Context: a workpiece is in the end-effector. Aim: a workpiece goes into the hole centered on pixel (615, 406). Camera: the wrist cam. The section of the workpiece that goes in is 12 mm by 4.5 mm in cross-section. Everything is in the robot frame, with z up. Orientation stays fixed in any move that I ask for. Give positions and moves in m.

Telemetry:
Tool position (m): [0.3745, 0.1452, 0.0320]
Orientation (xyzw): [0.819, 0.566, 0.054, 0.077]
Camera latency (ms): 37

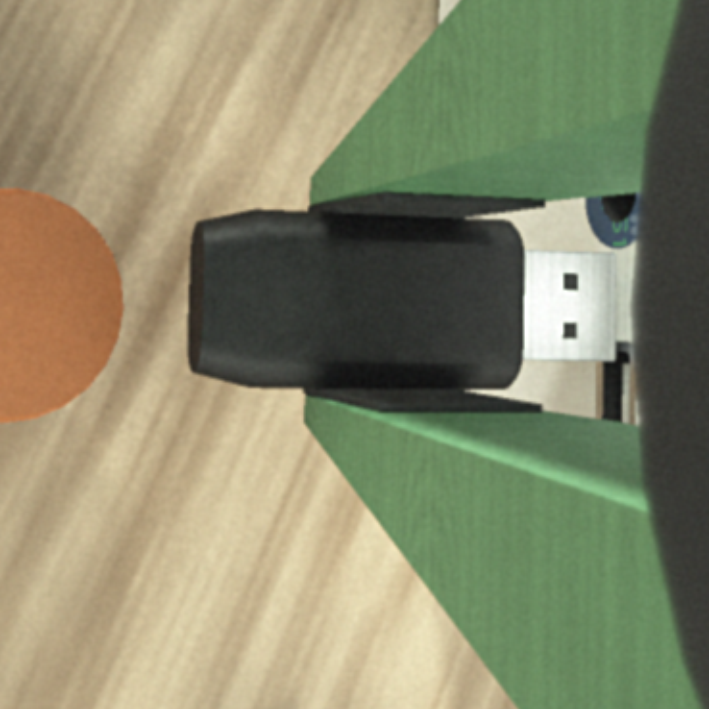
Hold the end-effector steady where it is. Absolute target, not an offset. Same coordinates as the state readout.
[0.3745, 0.1452, 0.0320]
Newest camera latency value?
37 ms
